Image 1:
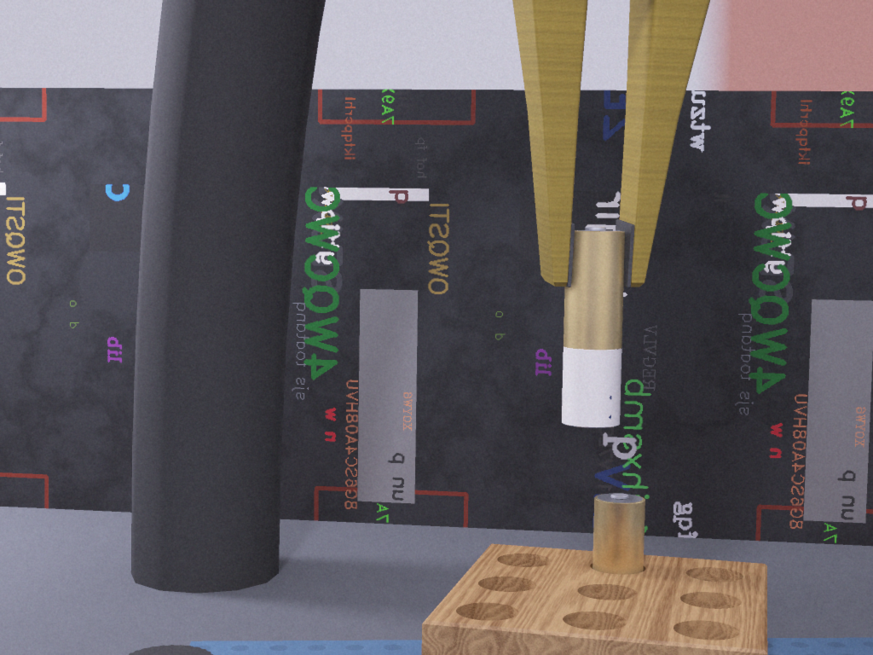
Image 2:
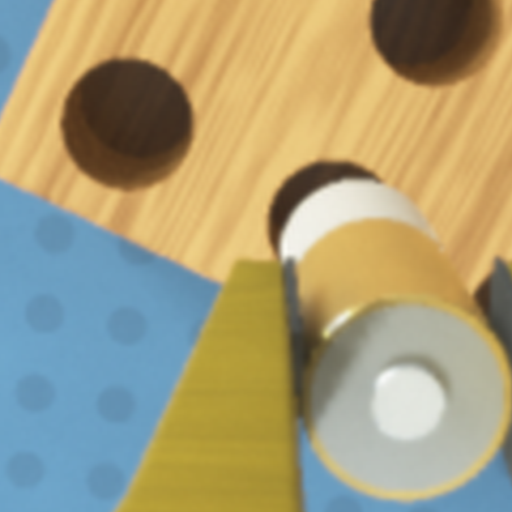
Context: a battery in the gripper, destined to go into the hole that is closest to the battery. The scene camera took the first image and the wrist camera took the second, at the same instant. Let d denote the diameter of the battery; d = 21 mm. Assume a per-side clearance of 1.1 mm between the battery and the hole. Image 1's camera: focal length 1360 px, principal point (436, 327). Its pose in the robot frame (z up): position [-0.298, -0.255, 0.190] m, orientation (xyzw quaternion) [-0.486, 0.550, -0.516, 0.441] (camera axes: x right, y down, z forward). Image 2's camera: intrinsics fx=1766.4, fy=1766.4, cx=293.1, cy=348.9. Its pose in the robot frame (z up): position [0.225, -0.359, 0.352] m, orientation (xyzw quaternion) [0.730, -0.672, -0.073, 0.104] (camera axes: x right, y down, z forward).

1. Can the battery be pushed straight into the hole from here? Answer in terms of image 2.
No. Shift the battery 8.5 mm down in the image. Then guide it straight in.
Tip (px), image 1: (590, 423)
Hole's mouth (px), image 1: (594, 620)
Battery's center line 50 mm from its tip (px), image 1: (594, 286)
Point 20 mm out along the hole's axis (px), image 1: (596, 566)
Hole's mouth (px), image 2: (332, 224)
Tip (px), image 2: (357, 256)
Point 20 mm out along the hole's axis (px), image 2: (339, 246)
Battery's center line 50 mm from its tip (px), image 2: (389, 348)
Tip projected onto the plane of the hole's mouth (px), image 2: (329, 176)
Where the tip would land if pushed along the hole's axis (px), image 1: (585, 613)
